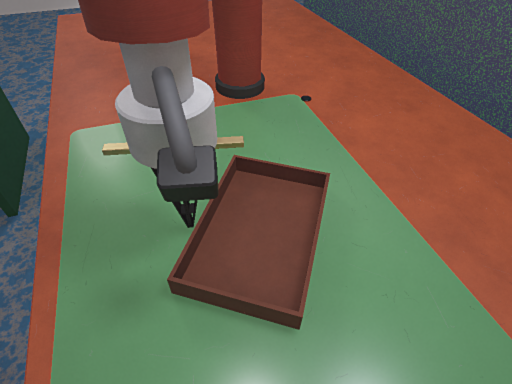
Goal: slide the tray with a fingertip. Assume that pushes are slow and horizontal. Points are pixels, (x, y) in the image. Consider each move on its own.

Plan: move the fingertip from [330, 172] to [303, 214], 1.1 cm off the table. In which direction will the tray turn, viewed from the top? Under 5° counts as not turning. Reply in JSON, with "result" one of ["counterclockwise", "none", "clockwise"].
{"result": "clockwise"}

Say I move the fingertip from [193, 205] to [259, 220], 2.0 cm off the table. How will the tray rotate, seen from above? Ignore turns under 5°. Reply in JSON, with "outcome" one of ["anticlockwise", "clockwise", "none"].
{"outcome": "none"}

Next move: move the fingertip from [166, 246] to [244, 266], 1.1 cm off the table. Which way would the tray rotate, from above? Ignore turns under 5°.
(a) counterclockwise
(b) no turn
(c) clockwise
a
